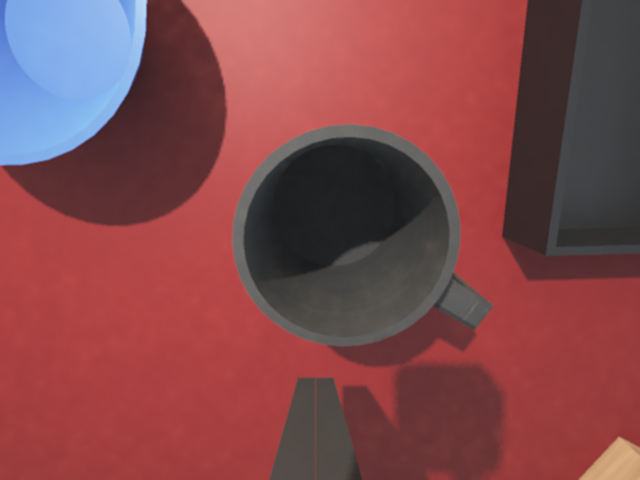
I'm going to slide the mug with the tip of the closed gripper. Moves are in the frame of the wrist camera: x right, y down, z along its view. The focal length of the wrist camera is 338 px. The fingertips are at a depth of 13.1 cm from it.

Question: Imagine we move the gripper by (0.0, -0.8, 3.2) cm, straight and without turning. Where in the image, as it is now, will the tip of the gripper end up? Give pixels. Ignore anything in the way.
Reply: (315, 347)

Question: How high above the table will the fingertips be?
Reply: 3.7 cm

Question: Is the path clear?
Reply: Yes

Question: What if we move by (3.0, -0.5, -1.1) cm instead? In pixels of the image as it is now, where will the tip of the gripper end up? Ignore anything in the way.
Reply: (399, 394)

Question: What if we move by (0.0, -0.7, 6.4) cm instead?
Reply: (317, 332)

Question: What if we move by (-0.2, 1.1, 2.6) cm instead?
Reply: (311, 391)
